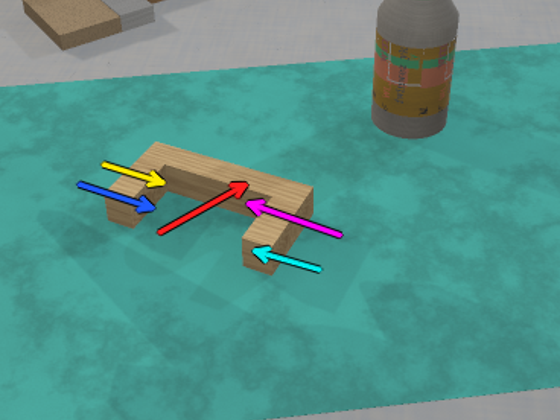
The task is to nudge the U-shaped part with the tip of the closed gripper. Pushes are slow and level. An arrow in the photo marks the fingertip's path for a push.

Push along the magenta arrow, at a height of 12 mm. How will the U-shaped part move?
It slides along with almost no turn.
